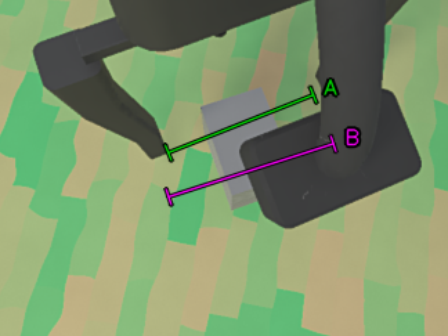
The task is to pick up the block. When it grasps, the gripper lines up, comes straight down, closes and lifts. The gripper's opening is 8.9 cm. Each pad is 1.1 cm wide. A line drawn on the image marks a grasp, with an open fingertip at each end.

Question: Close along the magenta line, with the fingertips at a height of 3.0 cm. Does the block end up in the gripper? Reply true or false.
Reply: true
